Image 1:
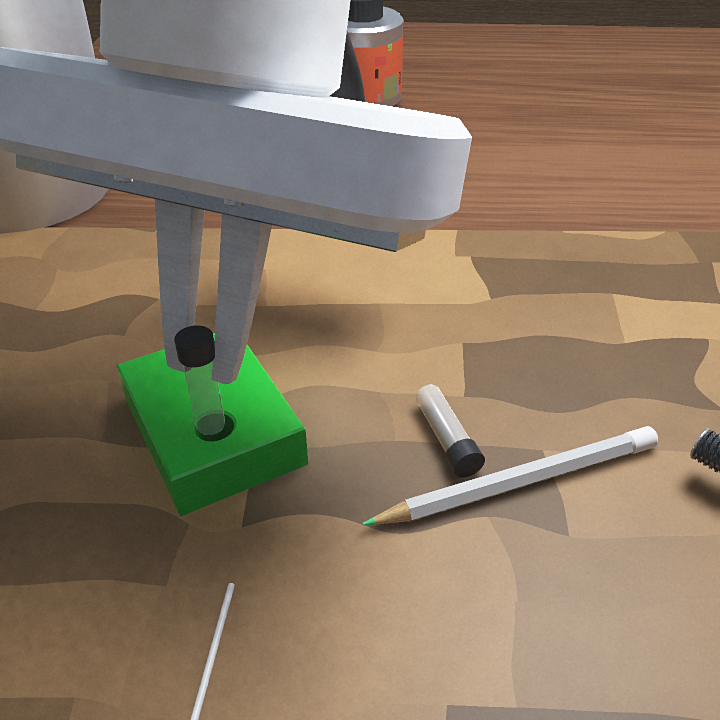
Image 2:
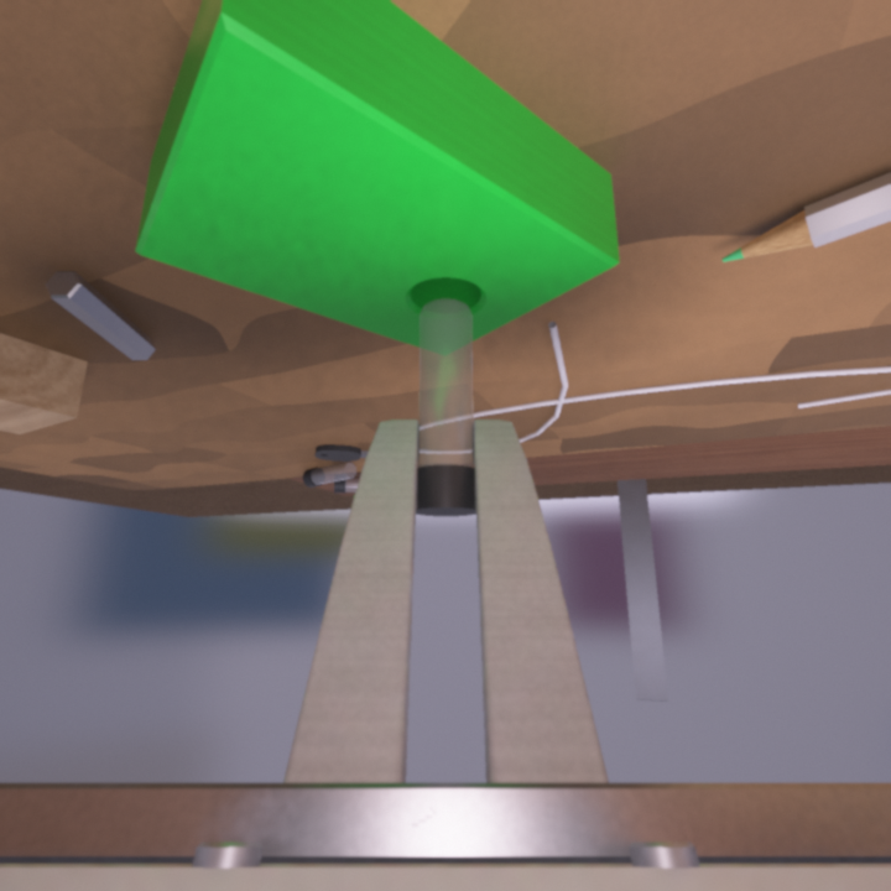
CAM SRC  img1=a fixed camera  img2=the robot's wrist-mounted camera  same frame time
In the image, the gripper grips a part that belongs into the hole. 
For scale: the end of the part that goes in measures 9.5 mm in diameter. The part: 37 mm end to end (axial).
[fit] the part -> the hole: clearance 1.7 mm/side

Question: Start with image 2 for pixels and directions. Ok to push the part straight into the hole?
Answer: Not yet. Shift the part 2 mm to the near side. Then push it straight in.

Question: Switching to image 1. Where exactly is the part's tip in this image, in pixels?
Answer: [210, 425]

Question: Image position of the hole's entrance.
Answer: [213, 425]

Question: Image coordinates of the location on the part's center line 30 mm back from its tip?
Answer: [197, 355]

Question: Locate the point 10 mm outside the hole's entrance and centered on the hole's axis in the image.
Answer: [209, 403]

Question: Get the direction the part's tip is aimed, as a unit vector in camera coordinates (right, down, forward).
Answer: [0.00, 0.76, 0.65]

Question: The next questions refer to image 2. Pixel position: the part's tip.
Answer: [446, 311]

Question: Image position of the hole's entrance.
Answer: [445, 300]

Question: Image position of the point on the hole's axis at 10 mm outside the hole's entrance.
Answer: [445, 350]

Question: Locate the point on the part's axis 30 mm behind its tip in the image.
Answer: [446, 469]

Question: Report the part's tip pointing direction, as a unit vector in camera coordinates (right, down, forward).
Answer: [0.00, -0.97, 0.26]

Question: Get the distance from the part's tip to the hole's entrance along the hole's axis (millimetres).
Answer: 1 mm

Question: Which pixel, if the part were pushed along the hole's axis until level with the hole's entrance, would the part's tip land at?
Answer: [446, 304]

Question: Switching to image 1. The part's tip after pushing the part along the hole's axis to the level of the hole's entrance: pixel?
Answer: [211, 428]

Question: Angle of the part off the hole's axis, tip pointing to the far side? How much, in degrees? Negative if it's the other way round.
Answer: 0
